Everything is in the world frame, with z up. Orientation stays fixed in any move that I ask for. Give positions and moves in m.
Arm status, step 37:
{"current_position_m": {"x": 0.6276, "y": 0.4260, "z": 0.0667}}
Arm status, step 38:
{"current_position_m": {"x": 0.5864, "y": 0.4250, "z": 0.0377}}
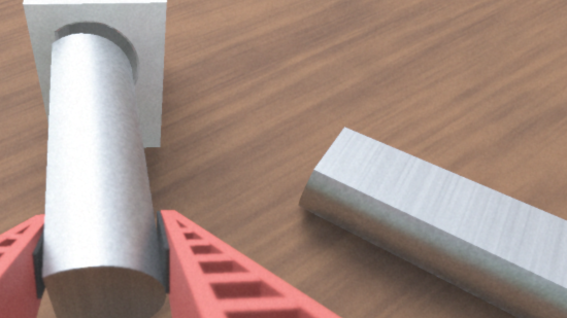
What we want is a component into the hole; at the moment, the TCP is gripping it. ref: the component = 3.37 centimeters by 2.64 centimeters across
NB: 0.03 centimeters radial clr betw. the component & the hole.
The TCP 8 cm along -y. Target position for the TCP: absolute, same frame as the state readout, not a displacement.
{"x": 0.5864, "y": 0.3450, "z": 0.0377}
